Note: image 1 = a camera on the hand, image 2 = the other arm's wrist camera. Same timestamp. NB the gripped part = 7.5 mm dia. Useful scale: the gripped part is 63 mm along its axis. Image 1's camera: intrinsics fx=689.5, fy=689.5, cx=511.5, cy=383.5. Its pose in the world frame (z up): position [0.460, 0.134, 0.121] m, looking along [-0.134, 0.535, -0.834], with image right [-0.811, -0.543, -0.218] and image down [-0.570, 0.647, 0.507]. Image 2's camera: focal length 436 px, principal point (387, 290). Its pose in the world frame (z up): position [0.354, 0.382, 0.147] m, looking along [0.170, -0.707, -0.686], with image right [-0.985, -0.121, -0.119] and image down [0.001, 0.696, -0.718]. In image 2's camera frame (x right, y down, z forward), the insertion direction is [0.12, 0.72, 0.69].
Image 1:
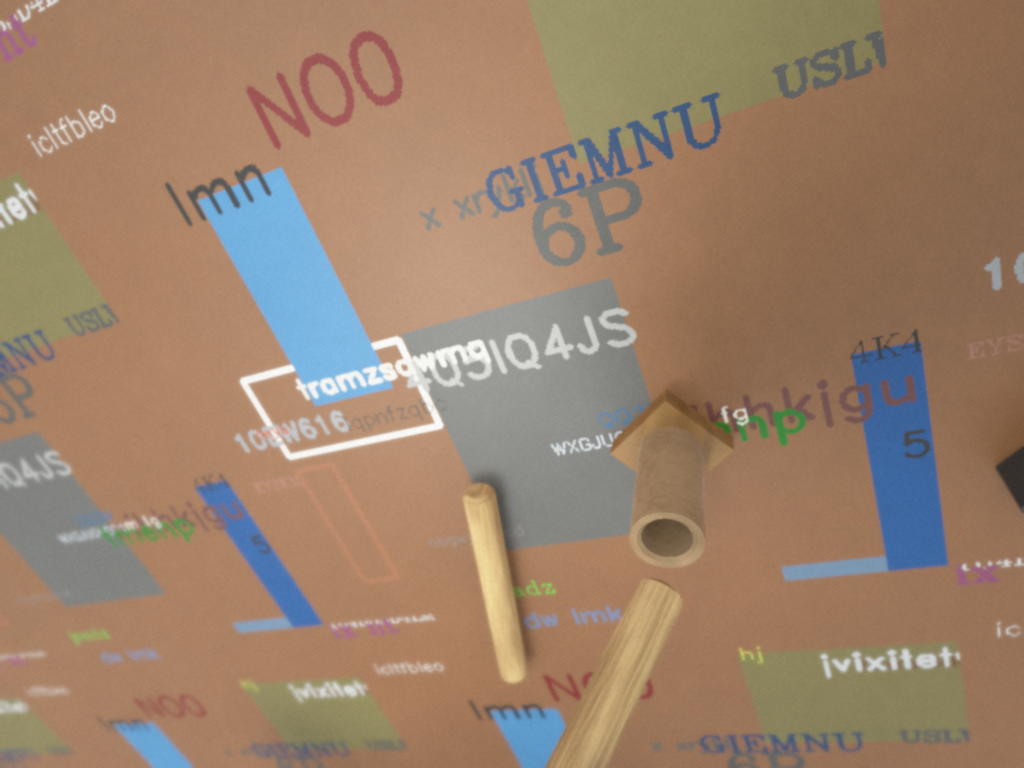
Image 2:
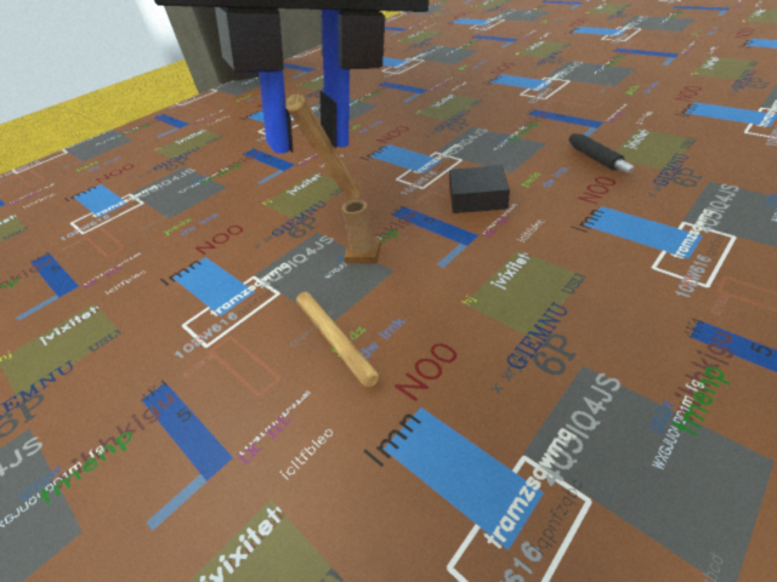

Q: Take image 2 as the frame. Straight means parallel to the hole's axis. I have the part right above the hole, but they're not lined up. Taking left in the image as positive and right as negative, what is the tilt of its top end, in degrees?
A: 13.1°
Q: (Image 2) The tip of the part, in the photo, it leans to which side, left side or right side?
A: right
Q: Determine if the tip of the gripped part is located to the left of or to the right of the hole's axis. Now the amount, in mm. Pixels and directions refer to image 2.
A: 0.9 mm right
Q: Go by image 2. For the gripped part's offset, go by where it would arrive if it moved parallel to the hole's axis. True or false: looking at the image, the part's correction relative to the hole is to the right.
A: False
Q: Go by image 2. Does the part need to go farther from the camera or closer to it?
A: Farther from the camera, by 2.7 mm.
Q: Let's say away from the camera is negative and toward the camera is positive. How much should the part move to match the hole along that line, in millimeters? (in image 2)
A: -2.7 mm
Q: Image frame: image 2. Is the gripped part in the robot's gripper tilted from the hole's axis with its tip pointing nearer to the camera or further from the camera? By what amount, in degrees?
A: 24.3° further
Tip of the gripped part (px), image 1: (663, 589)
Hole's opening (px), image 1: (666, 540)
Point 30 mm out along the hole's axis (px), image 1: (659, 696)
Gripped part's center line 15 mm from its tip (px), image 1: (623, 671)
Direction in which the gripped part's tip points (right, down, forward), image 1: [0.52, -0.68, 0.51]
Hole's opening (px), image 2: (354, 206)
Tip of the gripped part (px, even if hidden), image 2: (353, 194)
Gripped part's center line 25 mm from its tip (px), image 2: (334, 164)
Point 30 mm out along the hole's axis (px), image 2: (342, 150)
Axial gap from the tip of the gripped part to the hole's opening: 8.2 mm
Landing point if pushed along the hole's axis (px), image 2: (356, 208)
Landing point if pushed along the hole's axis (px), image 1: (665, 553)
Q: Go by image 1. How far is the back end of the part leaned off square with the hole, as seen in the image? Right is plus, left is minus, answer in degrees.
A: -21.1°
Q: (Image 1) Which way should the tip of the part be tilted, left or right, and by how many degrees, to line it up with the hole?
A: Left, 21.1 degrees
